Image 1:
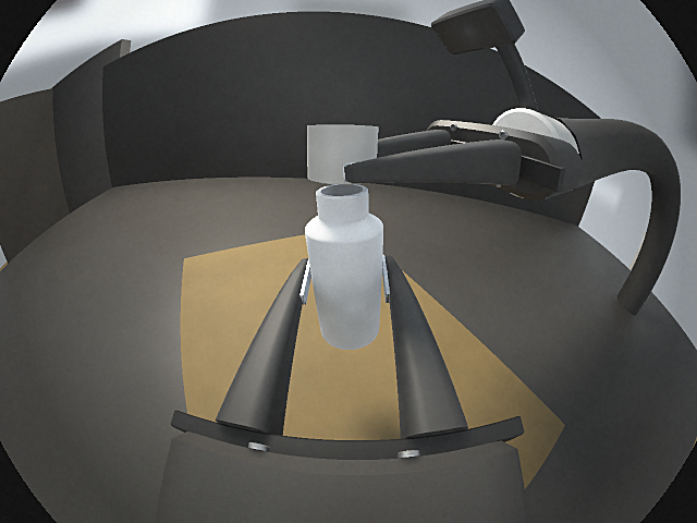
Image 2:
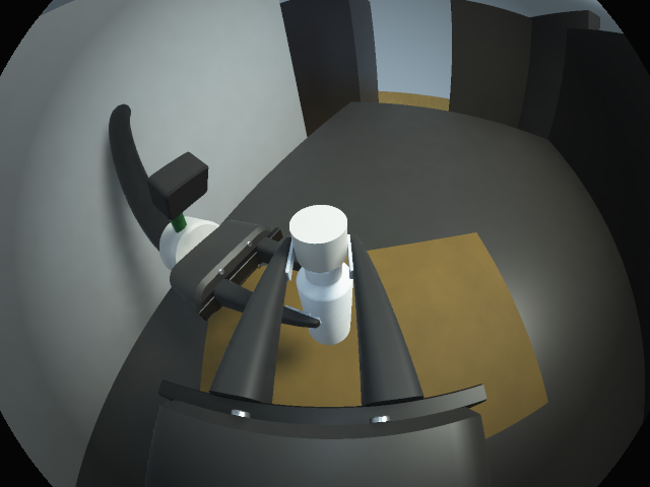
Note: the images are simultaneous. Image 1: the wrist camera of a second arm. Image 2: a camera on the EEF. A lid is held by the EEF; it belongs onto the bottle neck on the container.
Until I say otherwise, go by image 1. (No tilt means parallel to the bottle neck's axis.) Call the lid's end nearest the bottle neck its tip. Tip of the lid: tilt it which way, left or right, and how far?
4.0° to the right
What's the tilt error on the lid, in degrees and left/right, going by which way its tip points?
4.0° left
